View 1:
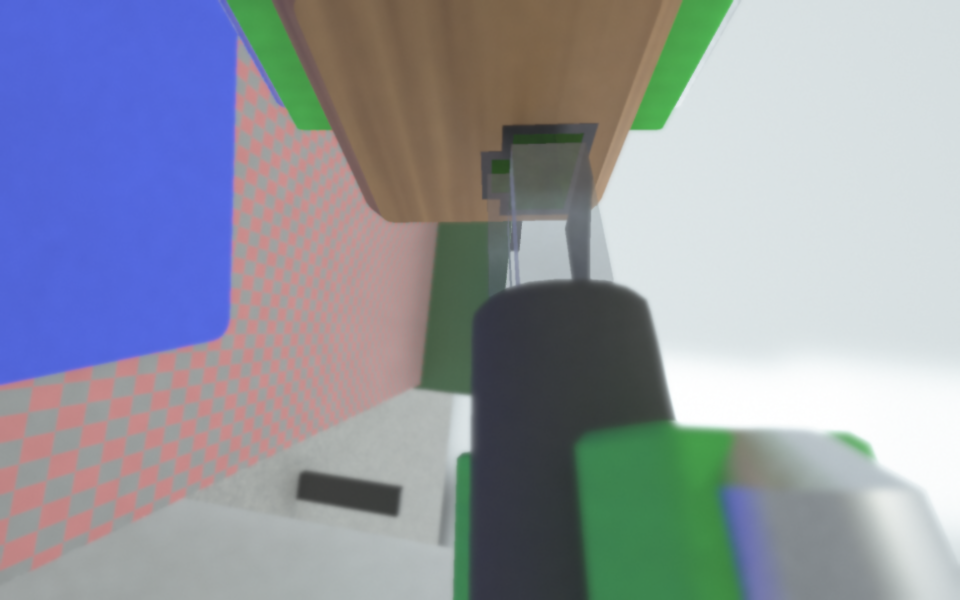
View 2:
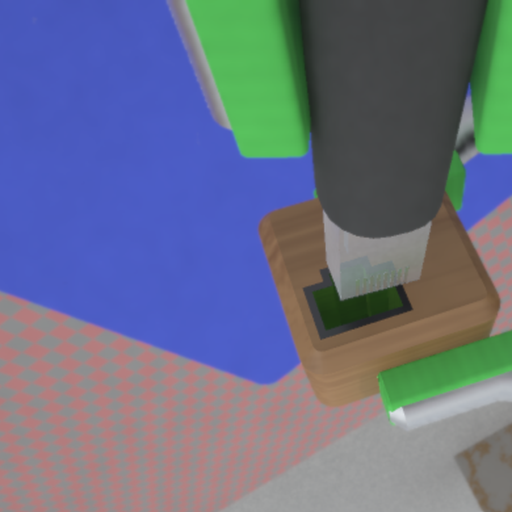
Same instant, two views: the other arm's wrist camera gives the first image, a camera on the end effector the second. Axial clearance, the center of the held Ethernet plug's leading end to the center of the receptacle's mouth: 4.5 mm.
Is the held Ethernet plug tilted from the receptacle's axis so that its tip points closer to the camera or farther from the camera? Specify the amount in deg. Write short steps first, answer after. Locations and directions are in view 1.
If it were straight, the held Ethernet plug would be seen about 50° from end-on
It's seen about 45° from end-on
Its back end leans 50 - 45 = 5° closer to the camera, so its tip points farther from the camera
Final answer: farther, 5°
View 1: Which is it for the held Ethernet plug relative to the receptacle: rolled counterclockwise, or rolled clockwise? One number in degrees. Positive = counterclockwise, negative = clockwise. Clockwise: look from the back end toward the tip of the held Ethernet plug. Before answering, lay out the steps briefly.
Across its tip, its midline runs from [498, 191] to [584, 189]
Matched to the receptacle, that would run from [498, 191] to [584, 189]
So it's rolled about 0°
Final answer: 0
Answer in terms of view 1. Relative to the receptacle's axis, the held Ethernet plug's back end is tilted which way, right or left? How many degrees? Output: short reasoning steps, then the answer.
Tip at [541, 190]
30 mm back along its center line: [578, 533]
If it were straight, that would be at [569, 529]
The difference has a component of 8.5 px right
At about 15.34 px/mm, that's 8.5 / 15.34 = 0.6 mm
Its back end leans asin(0.6 / 30) = 1° that way, so its tip points left
Final answer: right, 1°
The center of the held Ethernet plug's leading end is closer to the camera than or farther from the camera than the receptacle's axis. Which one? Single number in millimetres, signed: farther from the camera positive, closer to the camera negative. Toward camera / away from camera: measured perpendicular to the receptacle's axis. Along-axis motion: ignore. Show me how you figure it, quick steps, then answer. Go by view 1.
View 1: tip at [541, 190], receptacle at [541, 176]
View 2: tip at [373, 271], receptacle at [357, 298]
Let g be the gap along the axis, d the offset away from view 1's camera, and s the offset to the right in view 1
s ≈ -0.2 mm
In view 1 it looks 1.4 mm out along the axis: 0.75 g + 0.67 d = 1.4
In view 2 it looks 2.7 mm across the axis (right is positive): -0.93 d + 0.37 s = 2.7
Solving: g = 4.5 mm, d = -3.0 mm
Final answer: -3.0
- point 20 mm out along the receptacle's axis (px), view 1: [555, 343]
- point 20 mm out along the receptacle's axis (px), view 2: [343, 202]
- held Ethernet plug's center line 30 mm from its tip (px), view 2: [387, 60]
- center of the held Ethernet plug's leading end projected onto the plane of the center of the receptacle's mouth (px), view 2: [374, 289]
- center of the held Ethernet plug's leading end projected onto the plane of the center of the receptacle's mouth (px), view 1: [538, 156]
